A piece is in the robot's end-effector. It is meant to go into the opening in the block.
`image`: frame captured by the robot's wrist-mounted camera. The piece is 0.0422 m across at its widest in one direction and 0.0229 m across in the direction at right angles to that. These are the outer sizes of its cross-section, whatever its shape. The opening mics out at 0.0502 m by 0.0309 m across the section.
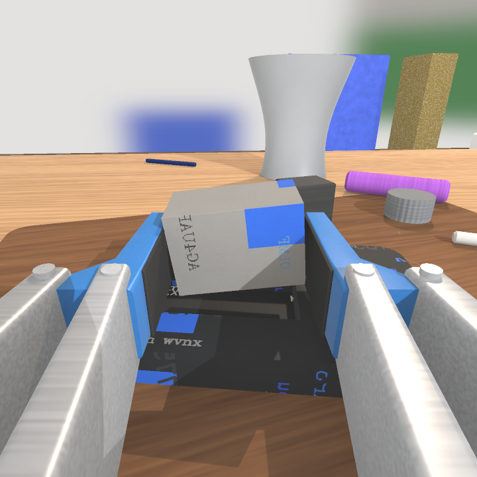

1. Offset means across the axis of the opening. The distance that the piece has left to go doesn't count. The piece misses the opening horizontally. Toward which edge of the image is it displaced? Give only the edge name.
right
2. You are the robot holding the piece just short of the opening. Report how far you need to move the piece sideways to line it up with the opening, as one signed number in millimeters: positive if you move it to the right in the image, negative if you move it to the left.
-5.5 mm
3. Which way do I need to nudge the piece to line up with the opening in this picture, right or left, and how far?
Left, 5.5 mm
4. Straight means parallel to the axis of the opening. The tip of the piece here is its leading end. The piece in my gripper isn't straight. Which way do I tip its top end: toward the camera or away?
Away from the camera.
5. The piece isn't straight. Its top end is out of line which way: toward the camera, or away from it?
toward
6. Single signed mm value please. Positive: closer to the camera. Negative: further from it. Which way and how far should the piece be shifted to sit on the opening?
3.4
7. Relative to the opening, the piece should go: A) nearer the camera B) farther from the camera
A
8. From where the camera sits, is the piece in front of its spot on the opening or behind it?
behind
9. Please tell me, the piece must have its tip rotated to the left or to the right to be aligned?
To the left.
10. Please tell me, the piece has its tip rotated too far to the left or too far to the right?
Too far to the right.
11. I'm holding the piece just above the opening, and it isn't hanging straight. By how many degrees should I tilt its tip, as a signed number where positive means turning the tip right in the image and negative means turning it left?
-7°
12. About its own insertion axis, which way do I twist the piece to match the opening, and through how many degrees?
Clockwise, through 5 degrees.
